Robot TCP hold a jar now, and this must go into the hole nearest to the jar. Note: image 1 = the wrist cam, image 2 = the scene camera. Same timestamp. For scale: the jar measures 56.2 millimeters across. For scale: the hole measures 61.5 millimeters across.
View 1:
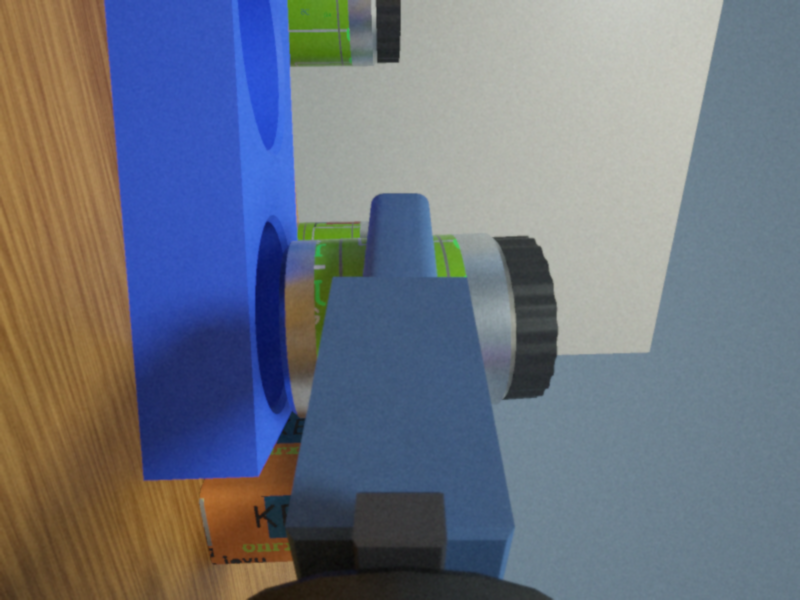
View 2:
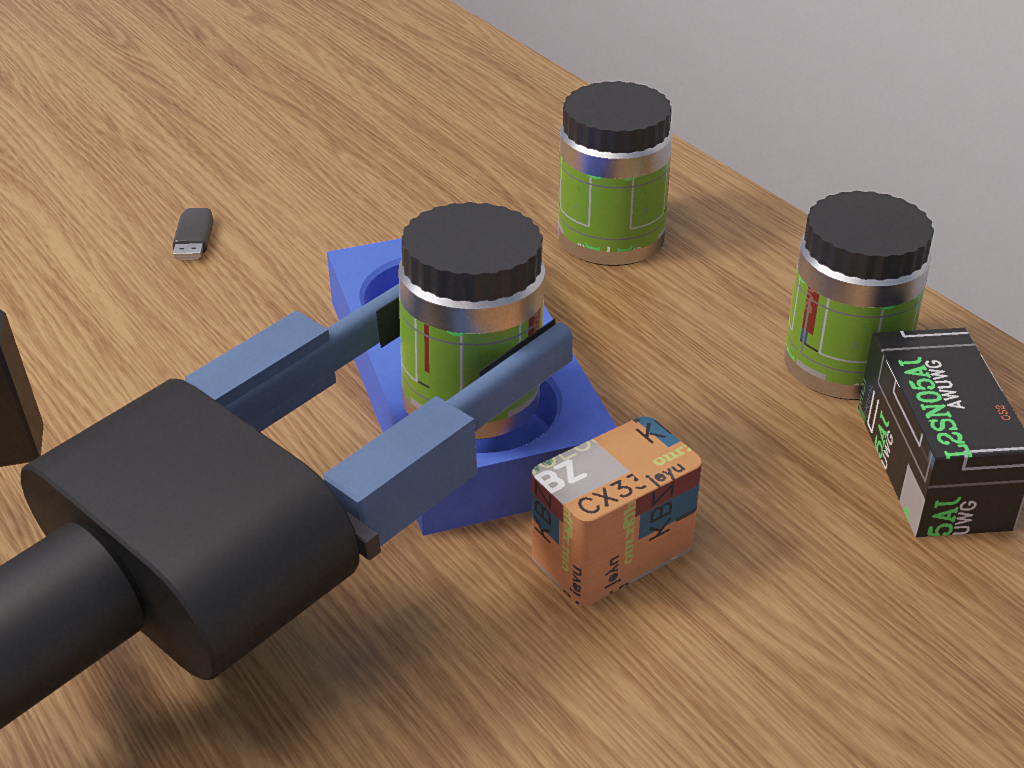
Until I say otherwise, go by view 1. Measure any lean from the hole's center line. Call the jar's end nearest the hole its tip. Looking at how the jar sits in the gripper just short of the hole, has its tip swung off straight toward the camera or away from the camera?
Its tip has swung 2° toward the camera.
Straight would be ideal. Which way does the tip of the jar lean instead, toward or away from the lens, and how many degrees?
Toward the lens, 2°
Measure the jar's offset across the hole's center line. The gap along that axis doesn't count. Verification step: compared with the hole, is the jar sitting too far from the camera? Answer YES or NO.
NO
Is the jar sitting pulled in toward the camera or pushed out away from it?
Pulled in toward the camera, 6.2 mm.
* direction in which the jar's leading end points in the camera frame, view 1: [-1.00, 0.05, -0.07]
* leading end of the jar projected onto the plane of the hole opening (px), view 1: x=275, y=329
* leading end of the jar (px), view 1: x=292, y=329
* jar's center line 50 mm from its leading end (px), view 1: x=446, y=320
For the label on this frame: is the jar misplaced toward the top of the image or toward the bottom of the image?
Bottom
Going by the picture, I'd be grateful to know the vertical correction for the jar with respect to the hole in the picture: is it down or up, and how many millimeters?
Up, 5.0 mm
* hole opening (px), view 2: x=484, y=401
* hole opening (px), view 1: x=278, y=314
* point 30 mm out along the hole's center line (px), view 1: x=368, y=311
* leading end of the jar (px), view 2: x=470, y=399
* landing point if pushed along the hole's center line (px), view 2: x=471, y=410
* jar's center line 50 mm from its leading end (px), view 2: x=471, y=297
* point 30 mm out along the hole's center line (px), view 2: x=482, y=343
